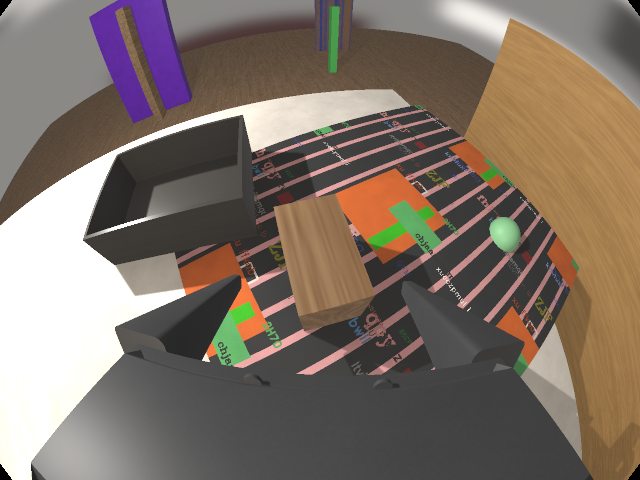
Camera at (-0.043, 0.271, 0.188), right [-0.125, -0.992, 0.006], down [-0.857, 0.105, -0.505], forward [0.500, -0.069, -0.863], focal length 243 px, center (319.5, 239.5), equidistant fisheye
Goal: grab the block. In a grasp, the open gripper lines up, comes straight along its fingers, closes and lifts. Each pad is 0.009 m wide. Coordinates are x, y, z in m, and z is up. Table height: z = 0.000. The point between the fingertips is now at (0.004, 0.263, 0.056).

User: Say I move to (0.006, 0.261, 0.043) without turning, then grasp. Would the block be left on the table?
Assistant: No

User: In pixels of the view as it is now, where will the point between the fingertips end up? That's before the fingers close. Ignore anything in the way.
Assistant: (323, 289)

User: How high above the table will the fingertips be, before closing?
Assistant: 0.043 m

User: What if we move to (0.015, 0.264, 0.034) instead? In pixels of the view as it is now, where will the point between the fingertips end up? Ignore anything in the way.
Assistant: (317, 281)

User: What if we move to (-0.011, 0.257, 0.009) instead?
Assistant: (332, 323)
